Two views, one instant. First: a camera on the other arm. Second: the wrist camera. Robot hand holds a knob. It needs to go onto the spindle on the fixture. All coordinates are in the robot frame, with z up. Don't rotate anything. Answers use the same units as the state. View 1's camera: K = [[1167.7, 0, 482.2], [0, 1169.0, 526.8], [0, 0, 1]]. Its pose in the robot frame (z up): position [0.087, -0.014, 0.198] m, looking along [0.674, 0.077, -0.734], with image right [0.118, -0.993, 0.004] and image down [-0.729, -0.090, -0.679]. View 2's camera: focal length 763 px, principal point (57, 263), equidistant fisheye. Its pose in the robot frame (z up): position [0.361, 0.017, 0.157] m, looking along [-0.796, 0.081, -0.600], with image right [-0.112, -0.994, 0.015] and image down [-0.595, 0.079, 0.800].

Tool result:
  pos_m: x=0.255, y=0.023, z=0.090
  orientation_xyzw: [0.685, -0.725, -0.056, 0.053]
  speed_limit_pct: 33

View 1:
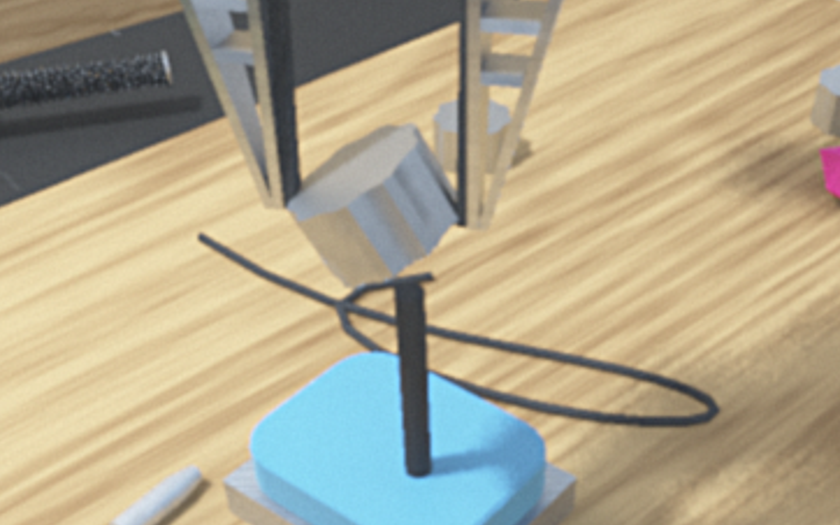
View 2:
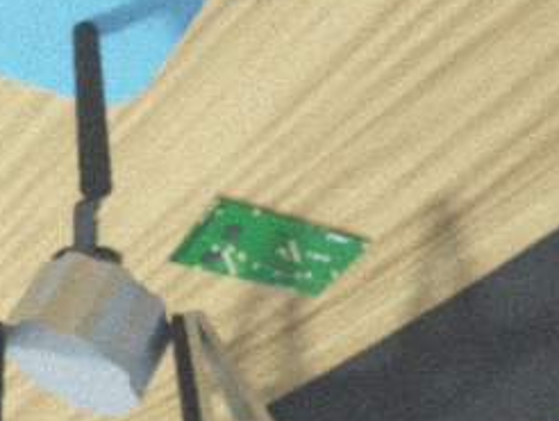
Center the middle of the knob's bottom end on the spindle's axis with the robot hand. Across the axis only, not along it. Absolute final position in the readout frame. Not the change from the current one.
x=0.264, y=0.023, z=0.090

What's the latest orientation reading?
[0.685, -0.725, -0.056, 0.053]
